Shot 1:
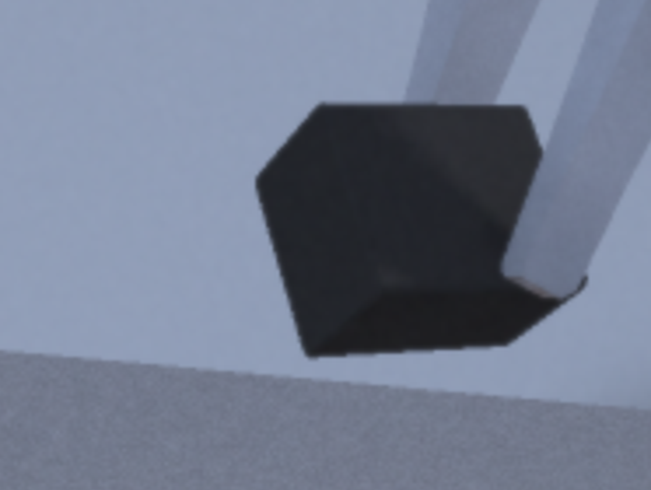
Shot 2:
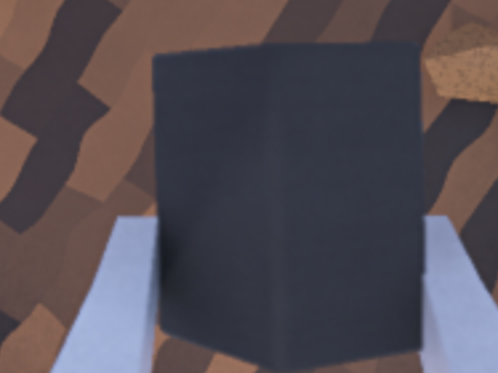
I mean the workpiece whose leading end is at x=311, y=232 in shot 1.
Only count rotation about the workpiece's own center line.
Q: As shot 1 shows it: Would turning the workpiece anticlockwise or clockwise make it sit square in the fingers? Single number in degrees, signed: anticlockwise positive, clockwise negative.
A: -30
